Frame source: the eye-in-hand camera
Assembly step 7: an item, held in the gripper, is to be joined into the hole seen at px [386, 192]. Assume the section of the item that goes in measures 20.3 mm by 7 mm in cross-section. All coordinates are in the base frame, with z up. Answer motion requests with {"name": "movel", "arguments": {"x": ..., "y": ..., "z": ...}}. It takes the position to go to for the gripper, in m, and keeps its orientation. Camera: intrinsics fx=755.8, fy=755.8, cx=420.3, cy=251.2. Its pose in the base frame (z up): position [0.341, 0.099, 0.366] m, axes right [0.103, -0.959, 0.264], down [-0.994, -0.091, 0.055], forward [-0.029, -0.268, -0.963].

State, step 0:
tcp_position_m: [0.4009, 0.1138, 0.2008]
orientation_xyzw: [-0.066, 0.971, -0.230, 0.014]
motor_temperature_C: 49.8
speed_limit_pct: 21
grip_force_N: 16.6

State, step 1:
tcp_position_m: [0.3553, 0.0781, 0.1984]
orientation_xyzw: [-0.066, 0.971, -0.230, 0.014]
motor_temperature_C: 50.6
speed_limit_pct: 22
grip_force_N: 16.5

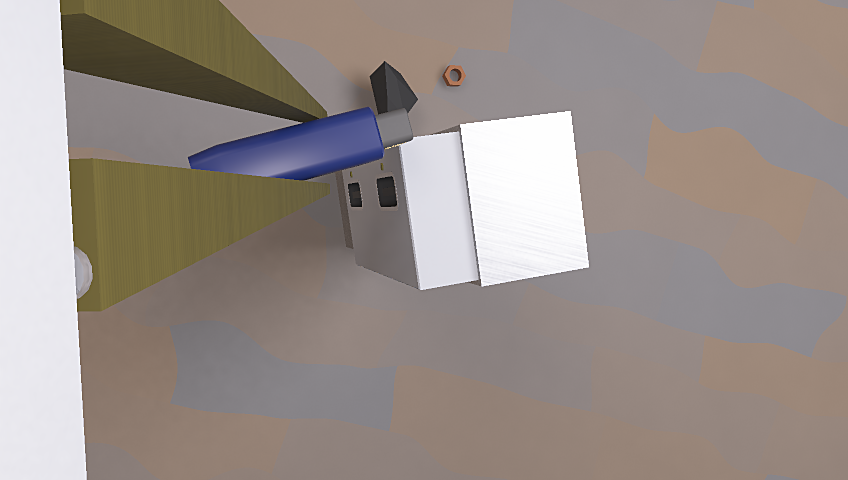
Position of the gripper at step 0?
[0.4009, 0.1138, 0.2008]
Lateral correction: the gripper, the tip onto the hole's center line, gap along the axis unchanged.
{"name": "movel", "arguments": {"x": 0.3418, "y": 0.0747, "z": 0.1700}}
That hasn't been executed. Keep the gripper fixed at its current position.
{"name": "movel", "arguments": {"x": 0.3553, "y": 0.0781, "z": 0.1984}}
